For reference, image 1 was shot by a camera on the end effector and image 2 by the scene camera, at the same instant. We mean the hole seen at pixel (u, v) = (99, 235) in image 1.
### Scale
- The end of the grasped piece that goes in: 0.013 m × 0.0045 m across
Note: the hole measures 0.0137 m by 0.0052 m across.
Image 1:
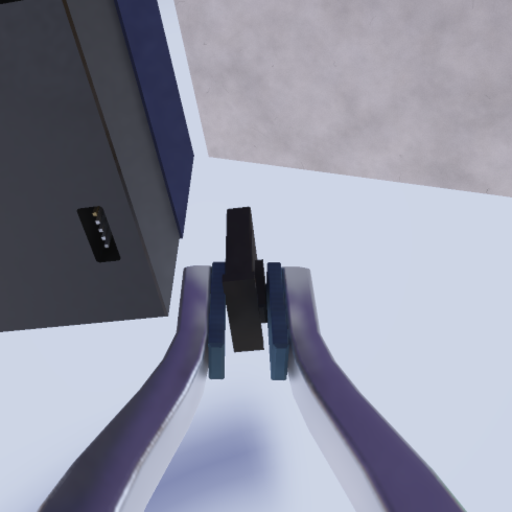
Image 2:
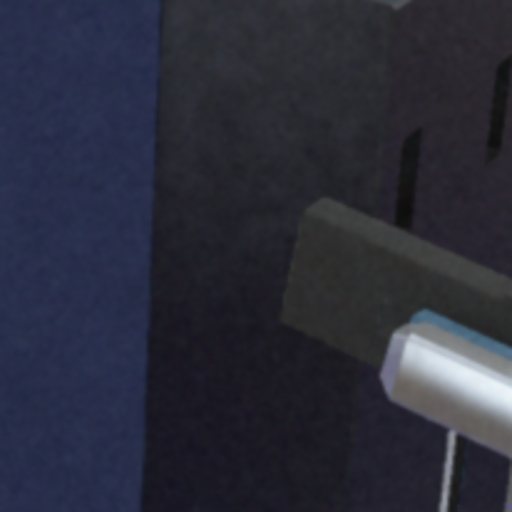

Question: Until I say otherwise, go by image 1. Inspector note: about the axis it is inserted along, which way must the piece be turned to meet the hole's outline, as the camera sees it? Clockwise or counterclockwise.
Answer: counterclockwise

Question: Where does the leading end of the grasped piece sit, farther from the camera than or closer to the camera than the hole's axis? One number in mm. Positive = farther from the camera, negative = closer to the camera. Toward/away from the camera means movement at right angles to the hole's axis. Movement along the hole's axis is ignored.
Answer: -6.1

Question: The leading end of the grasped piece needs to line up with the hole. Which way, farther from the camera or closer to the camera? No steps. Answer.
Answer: farther

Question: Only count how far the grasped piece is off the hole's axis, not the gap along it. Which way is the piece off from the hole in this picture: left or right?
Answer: right

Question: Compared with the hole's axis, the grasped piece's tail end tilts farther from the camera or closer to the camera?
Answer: closer

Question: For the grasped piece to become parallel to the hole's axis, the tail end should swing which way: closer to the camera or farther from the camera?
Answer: farther

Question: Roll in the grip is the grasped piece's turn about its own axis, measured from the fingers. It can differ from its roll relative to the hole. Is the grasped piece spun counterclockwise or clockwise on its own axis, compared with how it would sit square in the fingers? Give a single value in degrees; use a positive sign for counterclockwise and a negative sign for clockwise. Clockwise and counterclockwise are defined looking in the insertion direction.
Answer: 8
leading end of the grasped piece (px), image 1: (242, 236)
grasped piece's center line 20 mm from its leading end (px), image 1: (243, 301)
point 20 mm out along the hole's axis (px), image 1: (77, 308)
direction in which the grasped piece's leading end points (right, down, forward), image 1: [0.03, -0.54, 0.84]
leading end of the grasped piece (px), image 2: (300, 258)
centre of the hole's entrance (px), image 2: (407, 188)
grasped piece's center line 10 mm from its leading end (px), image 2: (388, 298)
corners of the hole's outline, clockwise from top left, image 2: (402, 140), (422, 124), (411, 233), (391, 250)
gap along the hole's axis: 0.9 mm
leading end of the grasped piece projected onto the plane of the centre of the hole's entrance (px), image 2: (292, 256)
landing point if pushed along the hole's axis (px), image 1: (242, 233)
